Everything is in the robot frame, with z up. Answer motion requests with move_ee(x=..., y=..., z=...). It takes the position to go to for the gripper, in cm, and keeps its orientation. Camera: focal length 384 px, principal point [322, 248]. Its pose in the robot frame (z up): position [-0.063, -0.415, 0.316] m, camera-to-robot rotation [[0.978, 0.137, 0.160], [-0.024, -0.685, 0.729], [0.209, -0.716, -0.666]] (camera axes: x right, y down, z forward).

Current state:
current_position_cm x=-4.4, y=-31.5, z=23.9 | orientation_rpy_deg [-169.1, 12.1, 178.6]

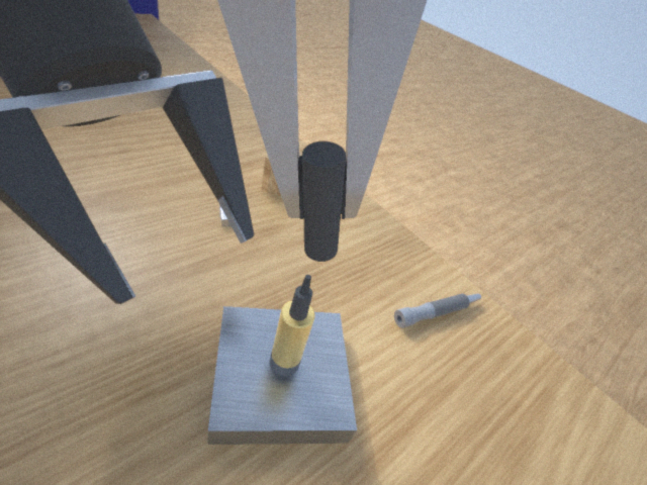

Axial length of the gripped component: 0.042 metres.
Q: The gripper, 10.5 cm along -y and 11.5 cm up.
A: move_ee(x=-4.4, y=-42.0, z=35.4)
